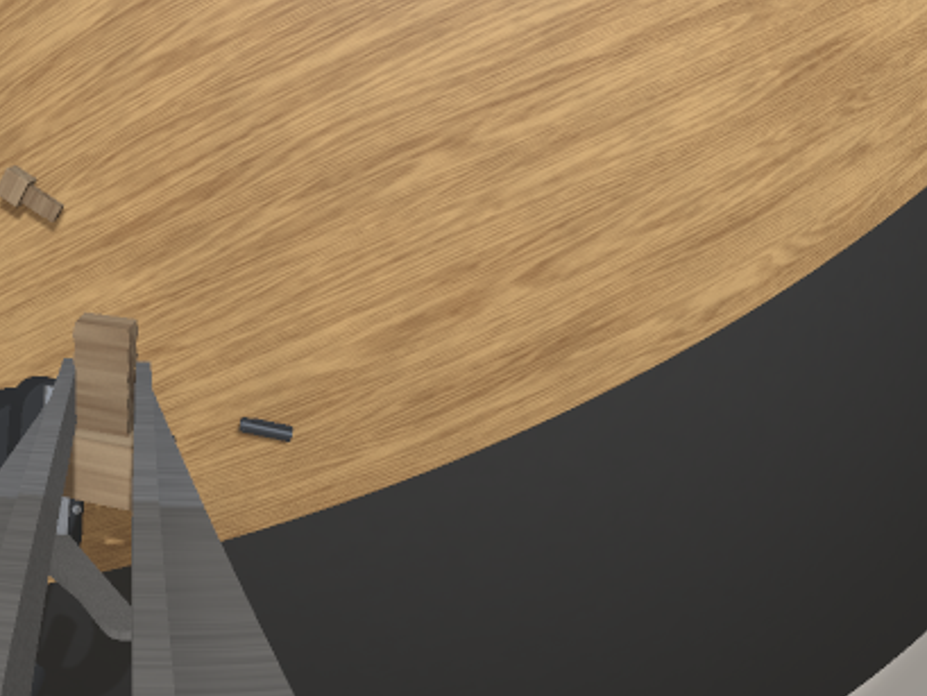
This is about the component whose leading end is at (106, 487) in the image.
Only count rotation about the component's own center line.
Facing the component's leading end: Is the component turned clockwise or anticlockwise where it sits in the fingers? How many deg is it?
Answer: Anticlockwise, 15.4 degrees

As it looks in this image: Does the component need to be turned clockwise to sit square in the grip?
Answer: No

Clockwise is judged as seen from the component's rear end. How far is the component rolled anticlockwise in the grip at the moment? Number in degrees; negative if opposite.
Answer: -15.4
